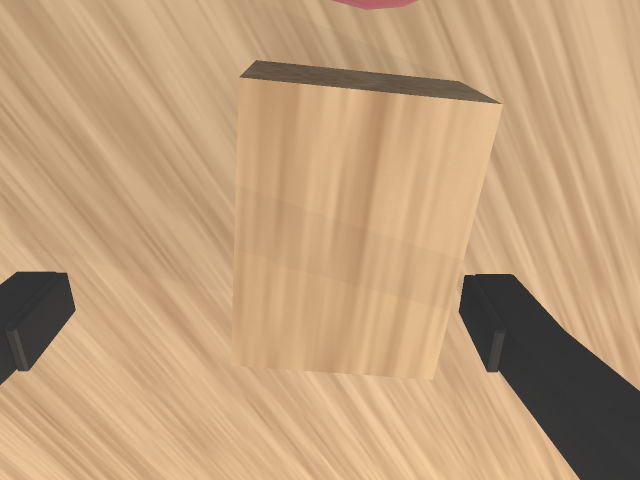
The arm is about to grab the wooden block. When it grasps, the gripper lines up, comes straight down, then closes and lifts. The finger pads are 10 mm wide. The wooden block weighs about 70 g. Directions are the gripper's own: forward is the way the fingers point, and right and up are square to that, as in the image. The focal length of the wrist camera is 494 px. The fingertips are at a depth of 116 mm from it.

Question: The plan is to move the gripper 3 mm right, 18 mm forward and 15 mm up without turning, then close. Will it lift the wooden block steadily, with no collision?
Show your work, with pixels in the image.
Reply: Open fingertips: (105, 202) and (462, 205)
Their height above the table: 13 mm
Way in: clear.
The fingers overlap it by 19 mm from their tips.
Width at the pads: 51 mm
Once gripped, the pads press on it head-on.
Weight: about 70 g
Center of mass: (345, 222), 4 mm horizontally from the middle of where it's gripped
The pads can hold that.
Answer: Yes.

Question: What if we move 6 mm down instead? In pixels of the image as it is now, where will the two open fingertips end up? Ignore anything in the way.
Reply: (77, 312) and (457, 314)

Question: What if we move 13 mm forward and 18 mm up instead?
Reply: (81, 196) and (456, 200)
